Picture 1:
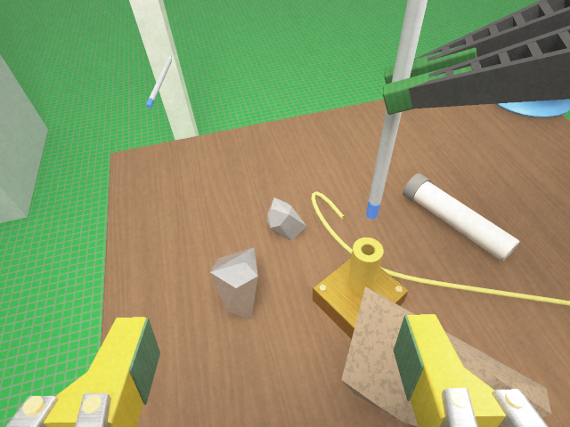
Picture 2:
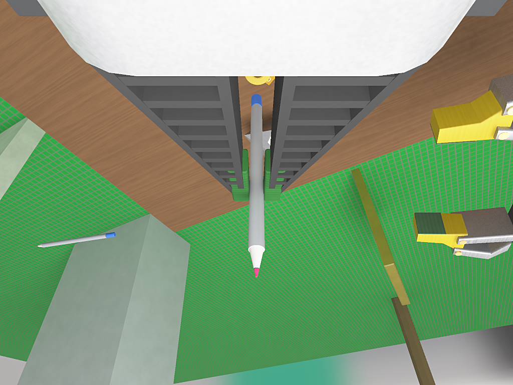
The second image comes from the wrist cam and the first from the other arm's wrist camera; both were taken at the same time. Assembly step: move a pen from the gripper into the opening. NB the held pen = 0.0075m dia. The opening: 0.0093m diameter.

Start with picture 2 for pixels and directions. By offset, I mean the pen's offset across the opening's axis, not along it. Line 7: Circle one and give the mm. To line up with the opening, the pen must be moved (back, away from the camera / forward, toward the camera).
Forward, toward the camera, 2 mm

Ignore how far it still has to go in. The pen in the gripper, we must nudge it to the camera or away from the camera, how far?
To the camera, 2 mm.

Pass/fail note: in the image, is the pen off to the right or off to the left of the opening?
Off to the left

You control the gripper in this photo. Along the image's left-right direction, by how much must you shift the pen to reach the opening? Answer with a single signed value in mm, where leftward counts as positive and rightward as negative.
-2 mm

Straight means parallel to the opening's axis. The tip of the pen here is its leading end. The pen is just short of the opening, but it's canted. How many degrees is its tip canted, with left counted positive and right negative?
-2°
